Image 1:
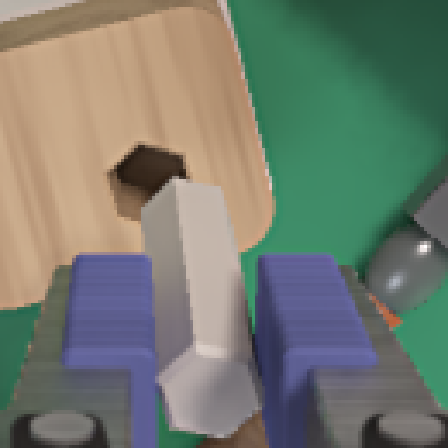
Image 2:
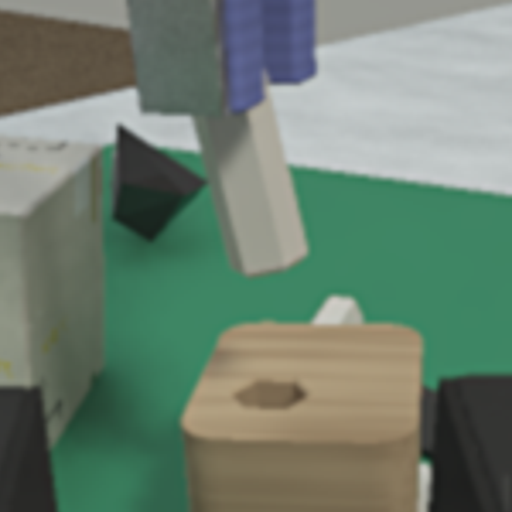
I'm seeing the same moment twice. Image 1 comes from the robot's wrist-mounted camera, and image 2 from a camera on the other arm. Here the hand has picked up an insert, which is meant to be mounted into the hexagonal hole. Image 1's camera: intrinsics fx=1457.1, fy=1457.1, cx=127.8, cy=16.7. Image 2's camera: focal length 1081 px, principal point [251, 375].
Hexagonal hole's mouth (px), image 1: [149, 187]
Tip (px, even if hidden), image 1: [186, 215]
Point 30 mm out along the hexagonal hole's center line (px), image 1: [153, 259]
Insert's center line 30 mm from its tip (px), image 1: [206, 358]
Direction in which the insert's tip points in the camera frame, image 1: [-0.03, -0.34, 0.94]
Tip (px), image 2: [270, 265]
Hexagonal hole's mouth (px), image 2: [270, 392]
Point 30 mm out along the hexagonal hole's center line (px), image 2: [260, 203]
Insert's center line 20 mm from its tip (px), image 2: [236, 126]
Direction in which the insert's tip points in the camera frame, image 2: [0.24, 0.90, 0.36]
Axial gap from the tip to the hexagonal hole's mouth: 22 mm
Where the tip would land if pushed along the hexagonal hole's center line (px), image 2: [277, 405]
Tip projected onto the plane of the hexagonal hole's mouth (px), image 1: [180, 167]
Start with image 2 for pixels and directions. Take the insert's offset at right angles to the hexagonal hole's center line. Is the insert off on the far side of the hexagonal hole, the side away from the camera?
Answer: No
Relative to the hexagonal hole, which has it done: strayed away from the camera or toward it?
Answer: toward
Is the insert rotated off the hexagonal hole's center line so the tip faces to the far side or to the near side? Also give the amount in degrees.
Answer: Near side, 3°
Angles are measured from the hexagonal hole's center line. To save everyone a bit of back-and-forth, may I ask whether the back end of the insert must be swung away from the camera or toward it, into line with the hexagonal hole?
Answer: Toward
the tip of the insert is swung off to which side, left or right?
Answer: right
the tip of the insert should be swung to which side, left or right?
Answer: left
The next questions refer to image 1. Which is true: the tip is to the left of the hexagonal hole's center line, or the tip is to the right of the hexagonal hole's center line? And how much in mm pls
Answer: Right, 4 mm
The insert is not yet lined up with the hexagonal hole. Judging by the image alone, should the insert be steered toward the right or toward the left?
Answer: Toward the left
